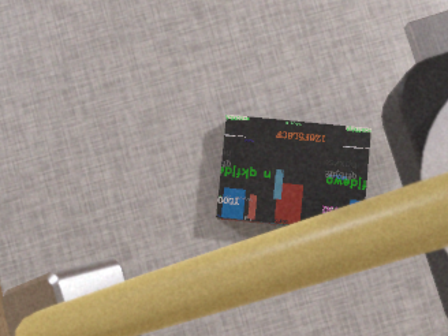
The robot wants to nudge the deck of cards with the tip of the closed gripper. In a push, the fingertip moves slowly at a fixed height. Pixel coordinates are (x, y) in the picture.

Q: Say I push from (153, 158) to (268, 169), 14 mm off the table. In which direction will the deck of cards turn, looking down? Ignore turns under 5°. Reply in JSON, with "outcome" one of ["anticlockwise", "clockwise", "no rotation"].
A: {"outcome": "no rotation"}
